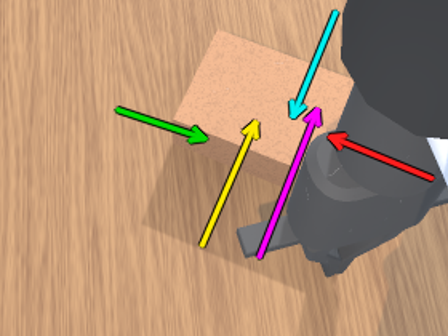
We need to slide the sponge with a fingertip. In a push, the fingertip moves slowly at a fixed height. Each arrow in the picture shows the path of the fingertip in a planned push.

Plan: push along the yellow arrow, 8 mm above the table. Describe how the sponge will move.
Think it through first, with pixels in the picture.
The push goes from (202, 245) to (255, 123).
In the picture, it goes mostly up.
The center of mass is at (276, 117). Projected to the push's height, it's at (275, 121).
The push's line passes left of the center of mass.
Pushing up, left of the center of mass, turns it clockwise.
Answer: It slides, and turns clockwise by about 20° (seen from above).
